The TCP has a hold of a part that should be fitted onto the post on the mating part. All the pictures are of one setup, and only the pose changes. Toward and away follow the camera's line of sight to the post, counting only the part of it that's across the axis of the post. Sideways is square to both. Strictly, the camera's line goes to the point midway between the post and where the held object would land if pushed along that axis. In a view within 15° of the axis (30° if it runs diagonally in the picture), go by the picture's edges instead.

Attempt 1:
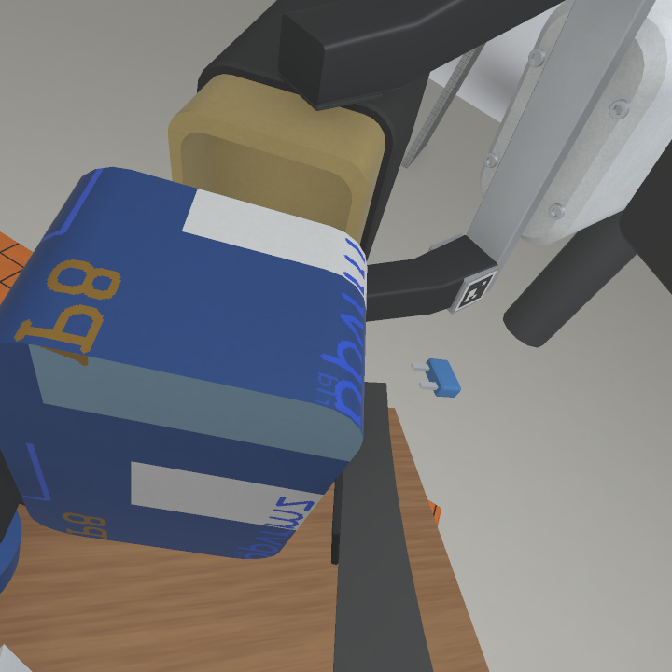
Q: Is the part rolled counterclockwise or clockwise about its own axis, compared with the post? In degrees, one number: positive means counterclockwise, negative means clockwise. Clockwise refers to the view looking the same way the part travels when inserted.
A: -8

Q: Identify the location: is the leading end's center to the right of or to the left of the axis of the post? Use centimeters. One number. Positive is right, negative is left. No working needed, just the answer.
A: -0.11

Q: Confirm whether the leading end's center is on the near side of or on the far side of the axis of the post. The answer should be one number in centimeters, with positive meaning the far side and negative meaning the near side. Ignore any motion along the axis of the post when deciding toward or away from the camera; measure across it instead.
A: -0.26

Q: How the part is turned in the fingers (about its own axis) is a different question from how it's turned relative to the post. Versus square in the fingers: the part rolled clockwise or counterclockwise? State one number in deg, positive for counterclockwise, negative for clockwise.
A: -17

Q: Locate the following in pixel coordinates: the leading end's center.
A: (209, 330)

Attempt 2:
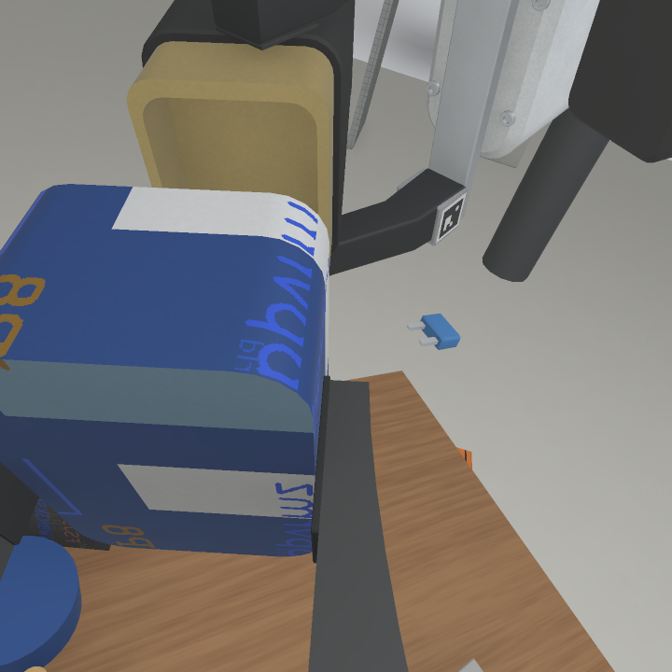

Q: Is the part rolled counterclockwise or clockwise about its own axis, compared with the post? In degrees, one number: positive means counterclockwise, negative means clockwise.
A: 0

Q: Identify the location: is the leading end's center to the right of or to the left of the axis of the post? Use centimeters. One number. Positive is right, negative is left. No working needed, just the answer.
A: 0.00

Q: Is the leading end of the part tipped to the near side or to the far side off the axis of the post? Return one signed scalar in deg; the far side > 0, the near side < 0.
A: 0

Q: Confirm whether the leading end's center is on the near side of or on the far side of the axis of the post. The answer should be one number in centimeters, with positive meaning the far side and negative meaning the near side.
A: 0.00

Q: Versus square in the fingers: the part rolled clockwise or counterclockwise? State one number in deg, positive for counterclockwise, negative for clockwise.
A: 0

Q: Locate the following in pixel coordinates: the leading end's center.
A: (209, 330)

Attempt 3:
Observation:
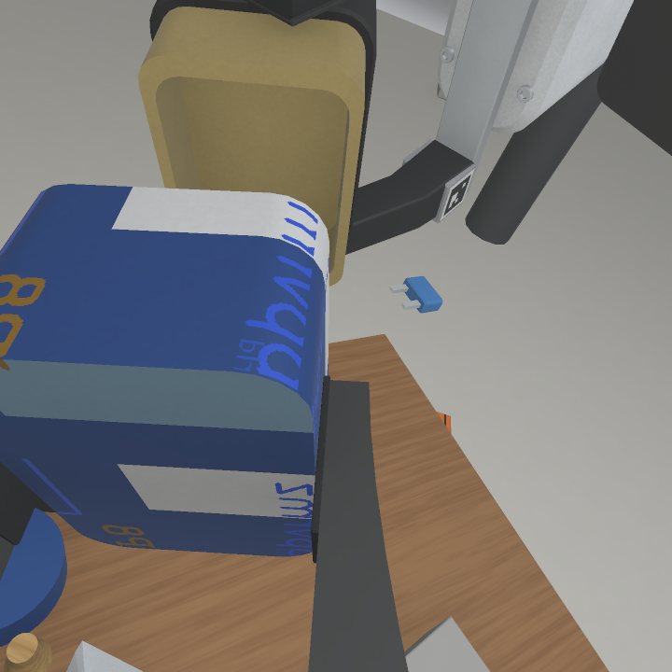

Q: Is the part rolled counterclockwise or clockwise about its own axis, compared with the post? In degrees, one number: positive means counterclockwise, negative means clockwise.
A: 4

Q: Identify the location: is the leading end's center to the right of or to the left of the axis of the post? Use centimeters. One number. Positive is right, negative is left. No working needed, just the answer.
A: -0.41

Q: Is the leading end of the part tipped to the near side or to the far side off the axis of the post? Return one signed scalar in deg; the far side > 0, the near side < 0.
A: 5

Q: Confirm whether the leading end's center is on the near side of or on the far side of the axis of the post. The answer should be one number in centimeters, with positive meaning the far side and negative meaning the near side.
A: 0.52

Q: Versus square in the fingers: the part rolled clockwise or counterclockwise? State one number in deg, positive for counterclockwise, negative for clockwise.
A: 0

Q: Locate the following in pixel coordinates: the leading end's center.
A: (209, 330)
